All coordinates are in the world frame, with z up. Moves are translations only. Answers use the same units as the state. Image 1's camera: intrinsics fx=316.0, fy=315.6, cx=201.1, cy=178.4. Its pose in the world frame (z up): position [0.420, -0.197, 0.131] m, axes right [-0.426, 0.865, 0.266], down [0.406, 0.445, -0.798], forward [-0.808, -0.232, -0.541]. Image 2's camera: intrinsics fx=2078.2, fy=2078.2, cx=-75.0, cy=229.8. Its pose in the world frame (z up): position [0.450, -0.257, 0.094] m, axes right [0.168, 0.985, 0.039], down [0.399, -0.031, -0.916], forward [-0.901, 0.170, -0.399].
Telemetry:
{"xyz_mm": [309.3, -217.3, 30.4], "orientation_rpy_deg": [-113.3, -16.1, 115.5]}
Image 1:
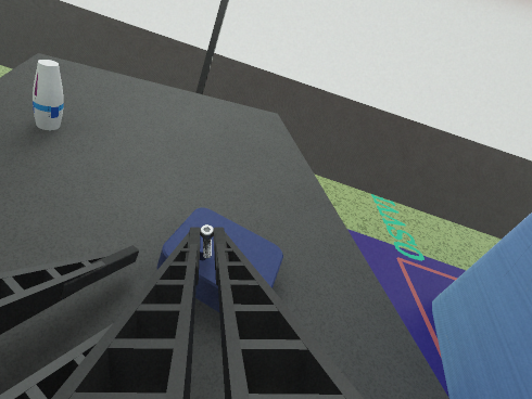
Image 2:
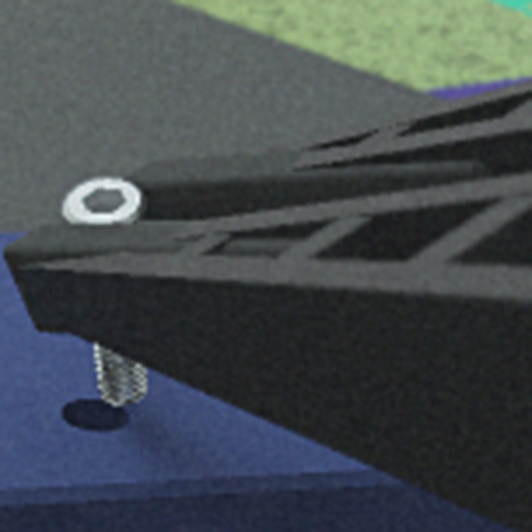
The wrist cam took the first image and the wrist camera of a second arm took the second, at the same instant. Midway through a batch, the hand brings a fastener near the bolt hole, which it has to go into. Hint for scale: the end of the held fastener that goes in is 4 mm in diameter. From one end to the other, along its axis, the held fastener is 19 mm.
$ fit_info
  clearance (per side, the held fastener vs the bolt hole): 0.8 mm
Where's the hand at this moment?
[309.3, -217.3, 30.4]
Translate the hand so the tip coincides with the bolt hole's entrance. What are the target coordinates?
[310.0, -219.7, 28.6]
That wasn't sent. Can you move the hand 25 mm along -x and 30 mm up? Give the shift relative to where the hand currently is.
[-25.0, 0.0, 30.0]
